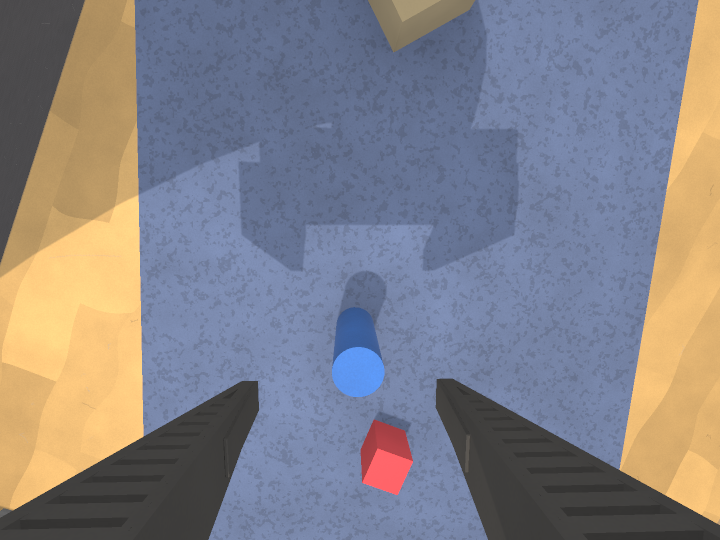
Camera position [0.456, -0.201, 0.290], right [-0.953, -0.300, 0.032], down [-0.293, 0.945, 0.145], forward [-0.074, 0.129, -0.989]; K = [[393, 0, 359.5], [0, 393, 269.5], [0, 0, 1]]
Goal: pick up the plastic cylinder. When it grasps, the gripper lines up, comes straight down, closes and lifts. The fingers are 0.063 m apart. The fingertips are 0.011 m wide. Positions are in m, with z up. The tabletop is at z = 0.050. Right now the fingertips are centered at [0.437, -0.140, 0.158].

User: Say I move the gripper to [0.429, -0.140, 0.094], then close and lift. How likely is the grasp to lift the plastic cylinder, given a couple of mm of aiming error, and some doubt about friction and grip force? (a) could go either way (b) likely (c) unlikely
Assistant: b

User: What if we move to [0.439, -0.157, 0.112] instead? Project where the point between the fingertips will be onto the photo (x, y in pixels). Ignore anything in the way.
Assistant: [354, 313]

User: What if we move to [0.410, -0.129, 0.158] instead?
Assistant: [409, 440]

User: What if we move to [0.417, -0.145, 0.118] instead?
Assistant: [393, 355]

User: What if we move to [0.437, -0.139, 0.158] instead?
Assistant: [347, 397]

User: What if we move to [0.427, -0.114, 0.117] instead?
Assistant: [350, 409]

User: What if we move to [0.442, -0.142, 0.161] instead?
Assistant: [335, 388]
